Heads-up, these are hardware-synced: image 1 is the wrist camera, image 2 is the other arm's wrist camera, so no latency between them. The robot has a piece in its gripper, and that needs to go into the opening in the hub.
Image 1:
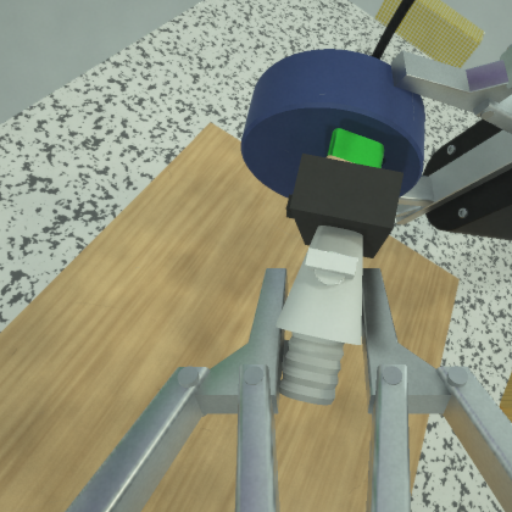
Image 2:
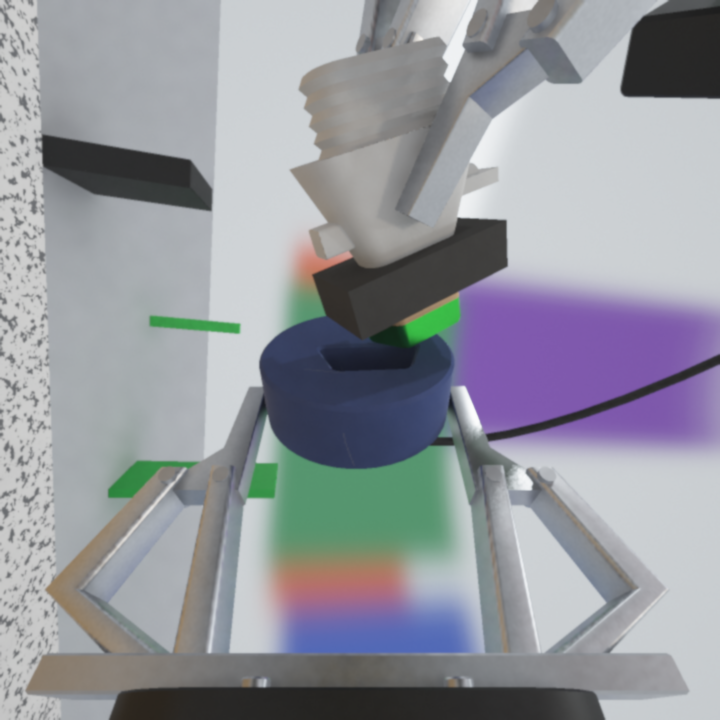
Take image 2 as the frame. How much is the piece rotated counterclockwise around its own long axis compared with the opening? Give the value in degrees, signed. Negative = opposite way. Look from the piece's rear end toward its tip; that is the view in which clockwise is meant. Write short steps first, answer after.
Across its tip, its midline runs from (383, 347) to (456, 309)
Matched to the opening, that would run from (376, 338) to (466, 315)
So it's rolled about 25° counterclockwise
So: 25
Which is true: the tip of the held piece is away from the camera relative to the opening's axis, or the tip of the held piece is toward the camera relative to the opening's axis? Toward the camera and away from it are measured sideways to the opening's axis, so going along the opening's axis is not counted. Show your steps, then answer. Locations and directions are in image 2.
Image 2: tip at (421, 327), opening at (370, 355)
Image 1: tip at (357, 154), opening at (348, 167)
Let g be the gap along the axis, d the offset away from image 2's camera, and s the offset to the right in image 2
s ≈ 16.7 mm
In image 2 it looks 9.8 mm out along the axis: 0.87 g + 0.49 d - 0.04 s = 9.8
In image 1 it looks 2.3 mm across the axis (right is positive): -0.82 d + 0.57 s = 2.3
Solving: g = 7.1 mm, d = 8.8 mm
So: away
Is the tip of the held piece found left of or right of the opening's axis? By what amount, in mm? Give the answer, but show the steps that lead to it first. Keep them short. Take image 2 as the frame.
Tip at (421, 327), opening at (370, 355)
Gap along the axis ≈ 7.0 mm
Pushed straight in, it lands at (419, 345)
Its miss has a component of 48.7 px right
Scale that way ≈ 2.93 px/mm
Offset = 48.7 / 2.93 = 16.6 mm
So: right, 16.6 mm
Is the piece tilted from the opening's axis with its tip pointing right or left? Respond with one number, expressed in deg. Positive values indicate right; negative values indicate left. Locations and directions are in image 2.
14
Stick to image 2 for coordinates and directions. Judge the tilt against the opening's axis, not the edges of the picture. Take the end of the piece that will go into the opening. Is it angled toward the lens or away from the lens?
Away from the lens
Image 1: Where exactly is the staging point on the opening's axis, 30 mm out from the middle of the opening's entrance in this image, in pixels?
(339, 243)
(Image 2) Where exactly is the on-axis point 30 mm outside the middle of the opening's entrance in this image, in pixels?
(370, 266)
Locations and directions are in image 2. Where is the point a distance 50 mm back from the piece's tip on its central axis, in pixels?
(391, 164)
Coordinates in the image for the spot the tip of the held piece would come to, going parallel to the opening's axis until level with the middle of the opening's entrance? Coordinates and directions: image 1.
(359, 135)
